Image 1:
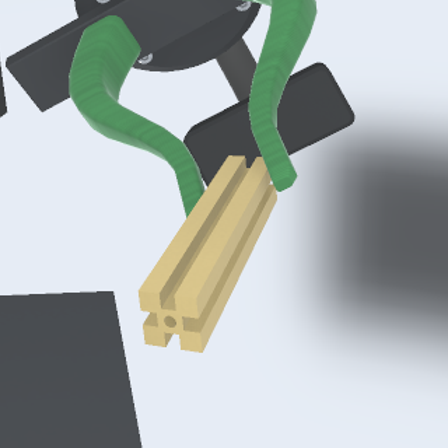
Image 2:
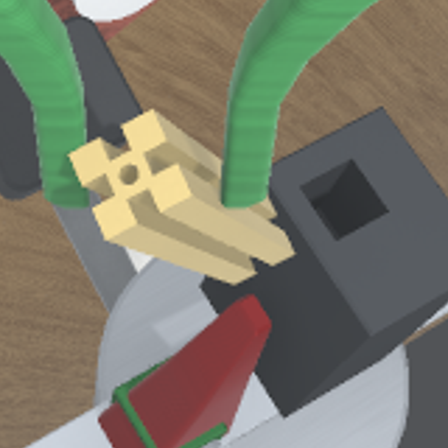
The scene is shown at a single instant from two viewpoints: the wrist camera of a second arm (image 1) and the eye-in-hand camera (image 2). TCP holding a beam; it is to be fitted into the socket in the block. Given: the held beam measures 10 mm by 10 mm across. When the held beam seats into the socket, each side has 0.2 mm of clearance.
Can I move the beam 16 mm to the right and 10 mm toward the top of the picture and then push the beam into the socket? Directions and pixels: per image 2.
Not yet. Swing the beam's rear end 24 degrees to the right and 14 degrees toward the top of the picture, pivoting on its tip. Turn it 8 degrees anticlockwise, as seen from its rear end. Then make that move, and slide it straight in.
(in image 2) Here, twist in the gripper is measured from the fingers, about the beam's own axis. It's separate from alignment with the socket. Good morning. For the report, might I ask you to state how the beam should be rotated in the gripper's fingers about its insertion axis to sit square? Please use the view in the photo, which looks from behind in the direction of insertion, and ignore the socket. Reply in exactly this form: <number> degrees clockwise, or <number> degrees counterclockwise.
24 degrees clockwise
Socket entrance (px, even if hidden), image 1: (55, 351)
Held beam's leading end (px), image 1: (170, 321)
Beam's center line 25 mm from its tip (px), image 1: (213, 246)
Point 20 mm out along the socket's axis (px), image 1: (50, 279)
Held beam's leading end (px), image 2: (250, 238)
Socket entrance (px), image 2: (344, 199)
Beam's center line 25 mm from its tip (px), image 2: (206, 215)
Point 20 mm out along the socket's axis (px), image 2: (384, 142)
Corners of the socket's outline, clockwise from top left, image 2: (298, 186), (352, 158), (389, 211), (335, 241)
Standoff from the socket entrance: 6 mm
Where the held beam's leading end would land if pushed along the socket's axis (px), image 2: (242, 252)
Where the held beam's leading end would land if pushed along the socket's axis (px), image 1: (176, 344)
